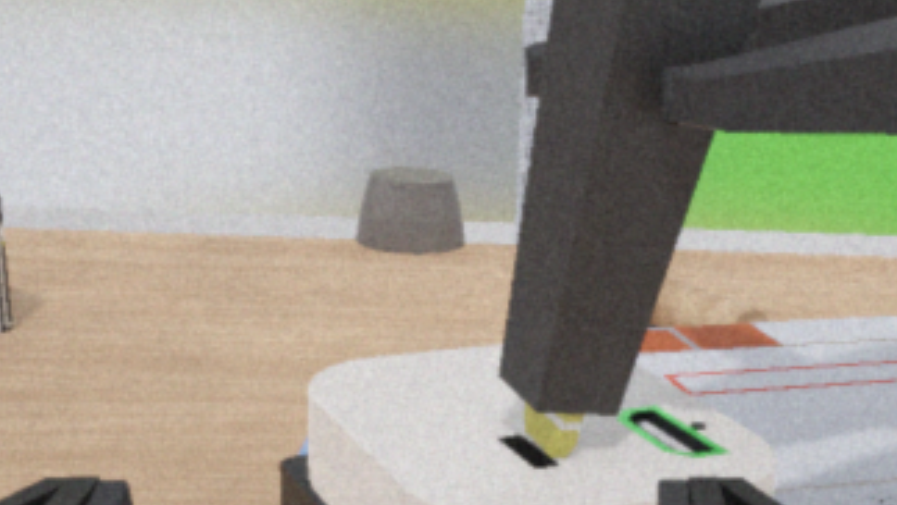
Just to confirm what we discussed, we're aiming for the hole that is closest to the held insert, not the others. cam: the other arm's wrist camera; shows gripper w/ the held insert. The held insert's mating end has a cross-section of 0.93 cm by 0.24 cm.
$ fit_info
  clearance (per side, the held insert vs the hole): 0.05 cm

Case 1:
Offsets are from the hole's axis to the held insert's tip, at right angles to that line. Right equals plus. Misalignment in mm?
2 mm
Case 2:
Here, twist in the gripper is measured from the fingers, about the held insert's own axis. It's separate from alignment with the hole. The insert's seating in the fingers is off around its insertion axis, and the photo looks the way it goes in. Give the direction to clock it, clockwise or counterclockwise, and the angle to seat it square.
counterclockwise, 7°
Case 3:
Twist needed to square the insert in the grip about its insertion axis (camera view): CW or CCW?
CCW
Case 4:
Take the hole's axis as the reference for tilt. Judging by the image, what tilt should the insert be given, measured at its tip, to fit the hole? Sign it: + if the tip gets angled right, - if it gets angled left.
10°
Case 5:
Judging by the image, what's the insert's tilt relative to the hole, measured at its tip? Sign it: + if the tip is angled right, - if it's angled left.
-10°
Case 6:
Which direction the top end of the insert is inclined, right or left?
It is inclined to the right.
